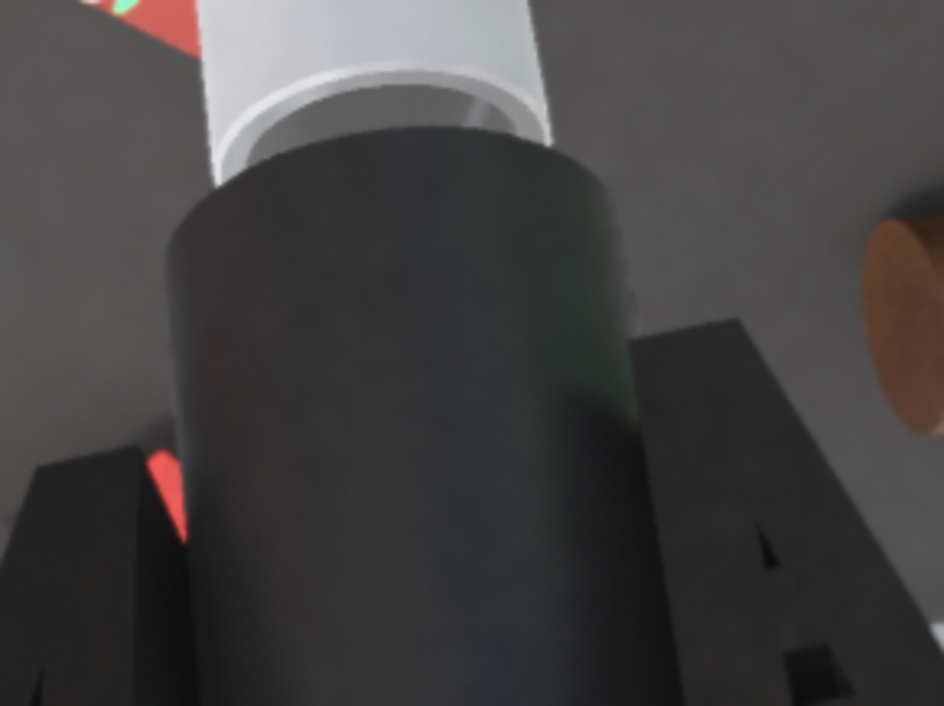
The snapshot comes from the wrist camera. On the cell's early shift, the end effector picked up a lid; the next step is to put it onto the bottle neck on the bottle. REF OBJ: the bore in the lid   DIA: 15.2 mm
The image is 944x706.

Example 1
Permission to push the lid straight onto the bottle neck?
Yes. It's lined up and straight, so guide it straight on.
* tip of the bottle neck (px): [383, 162]
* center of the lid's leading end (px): [390, 248]
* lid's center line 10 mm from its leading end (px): [421, 466]
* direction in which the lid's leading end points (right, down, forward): [-0.08, -0.75, 0.65]
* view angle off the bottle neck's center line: 58 degrees
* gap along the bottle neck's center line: 4 mm
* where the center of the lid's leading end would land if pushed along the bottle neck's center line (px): [378, 161]
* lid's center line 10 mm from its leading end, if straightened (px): [420, 467]
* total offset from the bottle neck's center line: 0 mm
